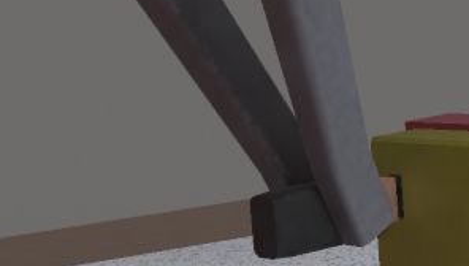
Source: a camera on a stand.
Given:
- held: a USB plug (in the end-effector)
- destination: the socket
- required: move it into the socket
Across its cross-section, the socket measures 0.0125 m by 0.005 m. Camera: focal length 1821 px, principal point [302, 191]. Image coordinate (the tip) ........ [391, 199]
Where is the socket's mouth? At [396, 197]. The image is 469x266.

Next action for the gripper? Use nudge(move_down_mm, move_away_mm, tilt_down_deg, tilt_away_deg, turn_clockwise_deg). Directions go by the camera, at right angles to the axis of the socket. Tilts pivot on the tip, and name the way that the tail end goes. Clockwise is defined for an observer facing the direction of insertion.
nudge(-0.2, 0.0, 0, 0, 0)
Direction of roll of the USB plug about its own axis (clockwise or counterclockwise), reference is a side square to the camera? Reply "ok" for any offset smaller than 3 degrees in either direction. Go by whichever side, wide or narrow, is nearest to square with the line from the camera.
Clockwise
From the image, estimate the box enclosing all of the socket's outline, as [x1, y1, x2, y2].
[388, 174, 404, 220]
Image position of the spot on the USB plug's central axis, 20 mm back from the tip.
[337, 211]
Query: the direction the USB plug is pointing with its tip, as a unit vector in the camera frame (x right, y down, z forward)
[0.74, -0.16, 0.65]
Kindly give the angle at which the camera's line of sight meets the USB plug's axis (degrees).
47
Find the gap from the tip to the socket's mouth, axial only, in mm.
1.8
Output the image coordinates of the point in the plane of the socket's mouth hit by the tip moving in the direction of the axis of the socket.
[396, 197]
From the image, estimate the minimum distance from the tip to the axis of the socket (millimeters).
0.2
